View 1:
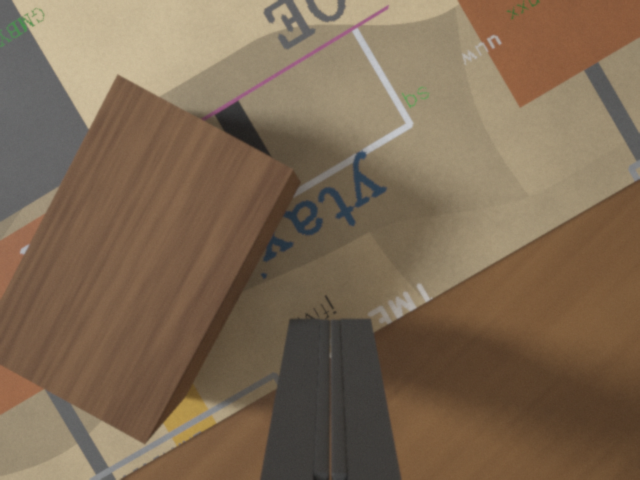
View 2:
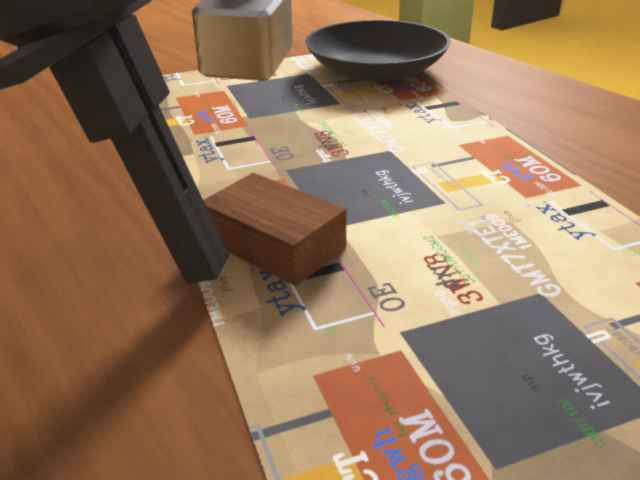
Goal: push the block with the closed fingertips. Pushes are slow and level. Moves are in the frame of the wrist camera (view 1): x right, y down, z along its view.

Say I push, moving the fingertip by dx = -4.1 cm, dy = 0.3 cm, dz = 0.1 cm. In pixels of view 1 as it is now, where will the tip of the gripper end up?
(152, 361)

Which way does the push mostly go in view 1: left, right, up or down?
left

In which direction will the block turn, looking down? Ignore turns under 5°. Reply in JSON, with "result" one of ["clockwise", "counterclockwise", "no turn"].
{"result": "clockwise"}
